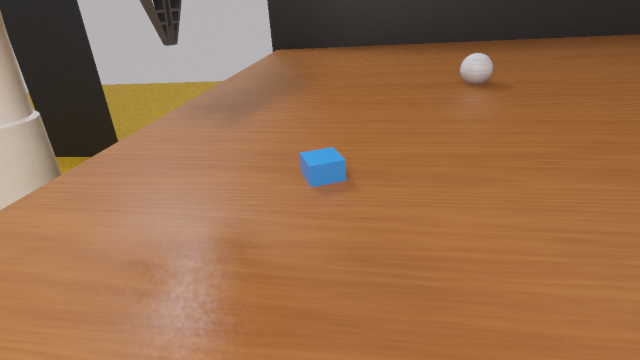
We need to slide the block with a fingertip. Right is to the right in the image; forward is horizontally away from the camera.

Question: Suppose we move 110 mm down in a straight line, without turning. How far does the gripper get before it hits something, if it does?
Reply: About 105 mm
